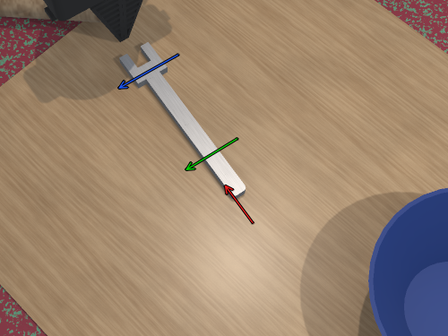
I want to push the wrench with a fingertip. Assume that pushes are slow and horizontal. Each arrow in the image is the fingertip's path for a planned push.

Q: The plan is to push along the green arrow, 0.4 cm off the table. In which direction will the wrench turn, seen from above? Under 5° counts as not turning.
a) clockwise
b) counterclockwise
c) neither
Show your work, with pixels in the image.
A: The push goes from (237, 138) to (186, 169).
In the image, it goes mostly left.
The center of mass is at (179, 113).
The push's line passes below the center of mass.
Pushing left, below the center of mass, turns it clockwise.
Answer: a
